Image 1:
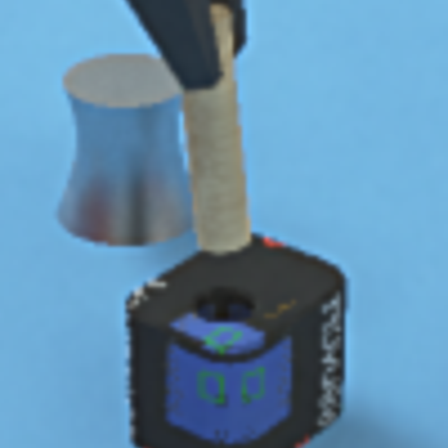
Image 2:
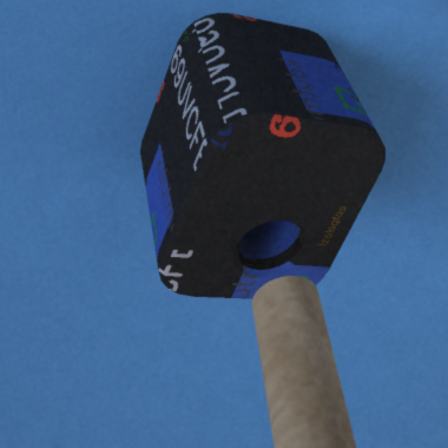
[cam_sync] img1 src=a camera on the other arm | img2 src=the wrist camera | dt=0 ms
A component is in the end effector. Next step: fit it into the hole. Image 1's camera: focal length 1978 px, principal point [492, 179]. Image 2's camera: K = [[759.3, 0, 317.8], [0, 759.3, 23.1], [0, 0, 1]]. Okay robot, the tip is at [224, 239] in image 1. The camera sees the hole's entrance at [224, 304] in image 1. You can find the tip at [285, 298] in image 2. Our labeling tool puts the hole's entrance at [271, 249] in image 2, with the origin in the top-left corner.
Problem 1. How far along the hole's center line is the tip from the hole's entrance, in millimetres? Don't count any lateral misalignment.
10.5 mm
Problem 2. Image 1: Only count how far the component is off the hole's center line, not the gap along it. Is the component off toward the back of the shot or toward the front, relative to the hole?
Toward the back
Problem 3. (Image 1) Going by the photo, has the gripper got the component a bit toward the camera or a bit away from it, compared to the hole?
A bit away from the camera, 2.6 mm.
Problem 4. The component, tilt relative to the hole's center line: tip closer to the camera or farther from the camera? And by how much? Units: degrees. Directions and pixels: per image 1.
1° closer
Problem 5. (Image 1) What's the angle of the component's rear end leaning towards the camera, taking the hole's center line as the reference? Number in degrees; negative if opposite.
-1
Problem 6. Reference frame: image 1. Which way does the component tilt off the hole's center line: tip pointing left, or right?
right
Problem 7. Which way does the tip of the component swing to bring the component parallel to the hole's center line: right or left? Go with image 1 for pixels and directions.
left
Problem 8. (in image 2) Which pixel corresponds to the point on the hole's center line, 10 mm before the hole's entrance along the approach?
[290, 307]
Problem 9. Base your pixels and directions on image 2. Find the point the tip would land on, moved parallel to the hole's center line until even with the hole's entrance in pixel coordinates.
[265, 237]
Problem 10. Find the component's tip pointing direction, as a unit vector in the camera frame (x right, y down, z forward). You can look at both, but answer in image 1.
[0.03, 0.89, 0.46]
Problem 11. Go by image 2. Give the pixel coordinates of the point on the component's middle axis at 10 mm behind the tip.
[299, 370]
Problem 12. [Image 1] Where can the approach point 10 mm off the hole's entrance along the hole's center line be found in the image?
[224, 250]
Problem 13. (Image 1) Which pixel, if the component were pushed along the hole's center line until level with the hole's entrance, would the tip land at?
[224, 296]
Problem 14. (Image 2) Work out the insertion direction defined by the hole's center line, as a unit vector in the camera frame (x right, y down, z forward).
[-0.29, -0.51, 0.81]
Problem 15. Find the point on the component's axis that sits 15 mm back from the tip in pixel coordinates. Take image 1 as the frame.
[215, 153]
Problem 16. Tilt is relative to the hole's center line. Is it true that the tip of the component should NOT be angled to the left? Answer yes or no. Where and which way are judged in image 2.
no
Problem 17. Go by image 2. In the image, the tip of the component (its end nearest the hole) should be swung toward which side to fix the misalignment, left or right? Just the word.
left
